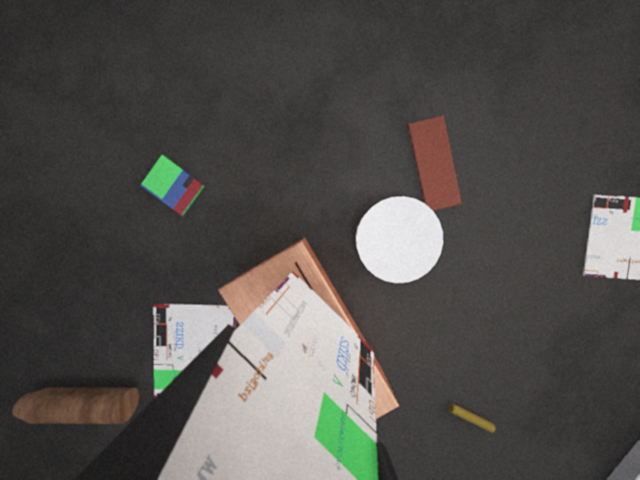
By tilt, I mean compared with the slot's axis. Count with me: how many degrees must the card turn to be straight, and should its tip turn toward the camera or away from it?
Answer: 6 degrees, away from the camera.

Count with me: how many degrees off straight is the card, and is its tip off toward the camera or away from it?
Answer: 6 degrees, toward the camera.

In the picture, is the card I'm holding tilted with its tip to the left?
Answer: No

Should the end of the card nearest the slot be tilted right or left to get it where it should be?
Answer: left

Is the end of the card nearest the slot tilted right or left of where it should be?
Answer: right

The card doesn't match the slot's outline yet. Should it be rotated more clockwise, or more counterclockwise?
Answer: It should be rotated more clockwise.

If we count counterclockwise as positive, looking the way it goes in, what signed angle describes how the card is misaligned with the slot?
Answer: 16°

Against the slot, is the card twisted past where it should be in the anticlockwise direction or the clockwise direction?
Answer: anticlockwise

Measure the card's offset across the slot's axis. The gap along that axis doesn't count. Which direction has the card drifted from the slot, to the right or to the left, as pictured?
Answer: It has drifted to the right.

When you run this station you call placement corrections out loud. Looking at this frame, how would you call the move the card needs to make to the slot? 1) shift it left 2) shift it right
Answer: 1
